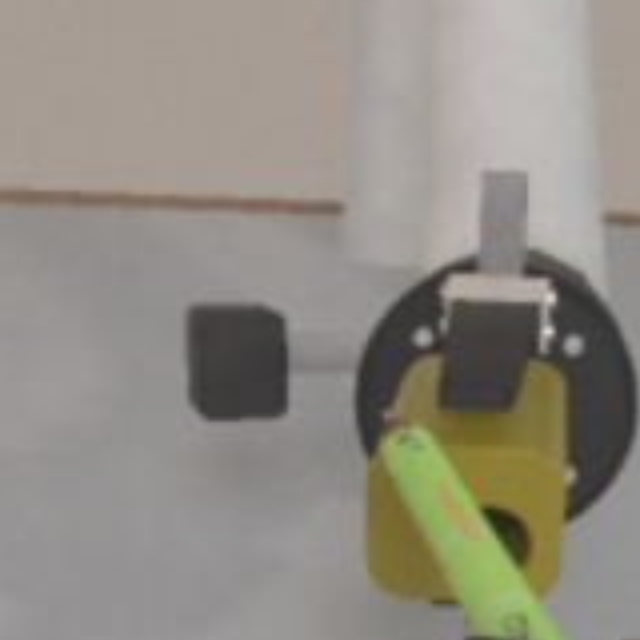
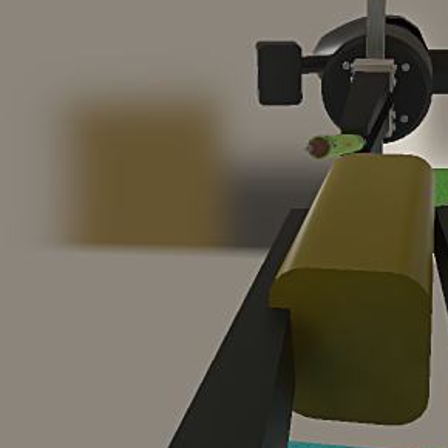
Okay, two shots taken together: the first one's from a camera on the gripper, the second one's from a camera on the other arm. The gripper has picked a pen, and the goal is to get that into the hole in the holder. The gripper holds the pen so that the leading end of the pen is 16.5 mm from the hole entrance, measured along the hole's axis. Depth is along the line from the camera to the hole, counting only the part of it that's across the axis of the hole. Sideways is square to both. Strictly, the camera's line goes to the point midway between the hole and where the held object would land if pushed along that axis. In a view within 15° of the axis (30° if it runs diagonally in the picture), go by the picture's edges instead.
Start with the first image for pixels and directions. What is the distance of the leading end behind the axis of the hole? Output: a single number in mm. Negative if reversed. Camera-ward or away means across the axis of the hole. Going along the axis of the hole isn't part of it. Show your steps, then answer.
The first image: leading end at (386, 412), hole at (490, 545)
The second image: leading end at (305, 148), hole at (393, 225)
Let g be the gap along the axis, d the offset away from the first image's camera, and s the offset to the right in the first image
s ≈ -22.5 mm
In the first image it looks -19.1 mm out along the axis: 0.38 g + 0.92 d + 0.1 s = -19.1
In the second image it looks -31.2 mm across the axis (right is positive): 0.94 d + 0.34 s = -31.2
Solving: g = 16.3 mm, d = -25.1 mm
Answer: -25.1
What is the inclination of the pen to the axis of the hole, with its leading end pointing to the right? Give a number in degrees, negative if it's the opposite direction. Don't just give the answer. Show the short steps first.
Leading end at (386, 412)
50 mm back along its center line: (456, 532)
If it were straight, that would be at (340, 524)
The difference has a component of 113.9 px to the right
At about 7.72 px/mm, that's 113.9 / 7.72 = 14.8 mm
Its rear end leans asin(14.8 / 50) = 17° that way, so its leading end points to the left
Answer: -17
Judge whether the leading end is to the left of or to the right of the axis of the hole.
Left
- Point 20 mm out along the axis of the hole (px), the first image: (484, 590)
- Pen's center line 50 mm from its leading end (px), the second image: (336, 145)
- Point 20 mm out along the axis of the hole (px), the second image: (398, 197)
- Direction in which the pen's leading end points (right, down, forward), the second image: [-0.15, 0.09, -0.99]
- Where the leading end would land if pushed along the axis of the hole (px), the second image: (292, 167)
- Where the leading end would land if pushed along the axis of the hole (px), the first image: (397, 385)
